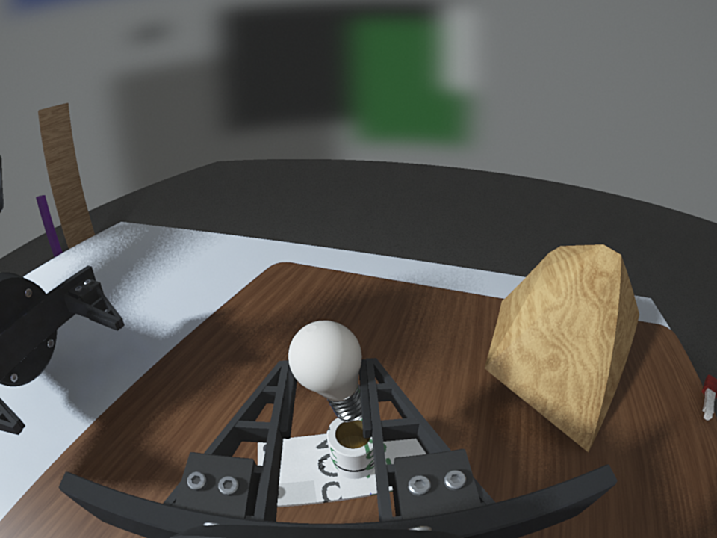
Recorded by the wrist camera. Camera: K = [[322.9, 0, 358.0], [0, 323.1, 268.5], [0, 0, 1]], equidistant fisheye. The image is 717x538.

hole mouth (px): (353, 433)
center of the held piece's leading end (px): (352, 409)
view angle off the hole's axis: 32°
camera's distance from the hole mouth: 12.2 cm
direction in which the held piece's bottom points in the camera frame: [0.31, 0.87, 0.39]
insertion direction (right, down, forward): [0.02, 0.88, 0.48]
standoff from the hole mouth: 10.2 mm
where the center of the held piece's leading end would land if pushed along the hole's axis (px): (353, 425)

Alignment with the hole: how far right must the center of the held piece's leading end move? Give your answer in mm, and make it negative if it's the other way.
-0.2

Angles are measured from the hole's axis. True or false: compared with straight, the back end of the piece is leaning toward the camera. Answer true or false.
false

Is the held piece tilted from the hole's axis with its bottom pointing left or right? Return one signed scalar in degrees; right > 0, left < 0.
17

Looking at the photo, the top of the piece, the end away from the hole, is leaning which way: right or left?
left

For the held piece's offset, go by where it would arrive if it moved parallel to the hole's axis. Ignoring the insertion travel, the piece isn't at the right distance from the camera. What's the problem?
It's too far from the camera.

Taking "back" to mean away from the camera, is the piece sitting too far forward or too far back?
too far back
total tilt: 17°
